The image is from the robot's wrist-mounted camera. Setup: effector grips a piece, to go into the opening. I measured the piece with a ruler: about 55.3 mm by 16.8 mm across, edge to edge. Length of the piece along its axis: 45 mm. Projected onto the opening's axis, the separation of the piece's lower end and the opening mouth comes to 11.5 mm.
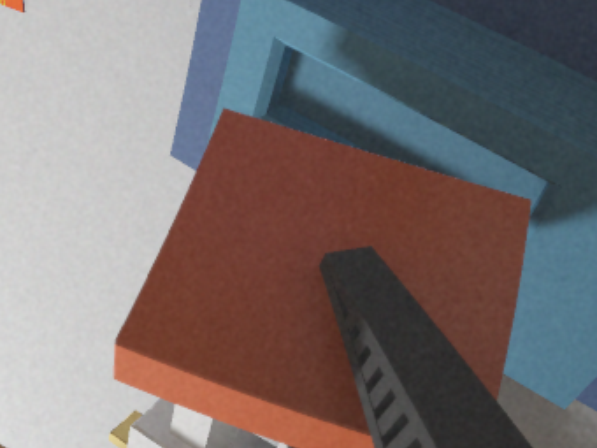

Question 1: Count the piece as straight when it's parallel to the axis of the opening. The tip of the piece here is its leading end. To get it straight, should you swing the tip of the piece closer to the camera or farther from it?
farther
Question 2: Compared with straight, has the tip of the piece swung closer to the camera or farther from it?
closer
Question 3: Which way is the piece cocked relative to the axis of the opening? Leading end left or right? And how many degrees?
17 degrees left
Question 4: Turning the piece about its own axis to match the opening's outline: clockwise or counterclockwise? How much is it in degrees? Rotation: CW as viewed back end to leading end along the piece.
0 degrees
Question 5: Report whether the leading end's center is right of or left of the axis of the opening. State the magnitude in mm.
1.5 mm left
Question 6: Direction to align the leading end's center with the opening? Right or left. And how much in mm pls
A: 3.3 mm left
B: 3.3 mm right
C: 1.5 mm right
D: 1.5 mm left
C
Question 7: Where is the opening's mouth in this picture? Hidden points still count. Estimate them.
x=396, y=153
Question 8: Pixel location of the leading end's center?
x=367, y=181
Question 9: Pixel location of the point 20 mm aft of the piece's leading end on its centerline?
x=338, y=282
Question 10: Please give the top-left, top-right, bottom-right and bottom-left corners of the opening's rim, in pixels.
x=280, y=49, x=547, y=190, x=505, y=257, x=261, y=119
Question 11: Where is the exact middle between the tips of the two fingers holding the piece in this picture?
x=321, y=302
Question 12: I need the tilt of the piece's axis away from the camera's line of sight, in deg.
55
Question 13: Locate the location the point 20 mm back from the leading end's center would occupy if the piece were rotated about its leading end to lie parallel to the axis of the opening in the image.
x=314, y=253
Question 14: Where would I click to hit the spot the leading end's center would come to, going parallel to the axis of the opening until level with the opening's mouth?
x=392, y=145
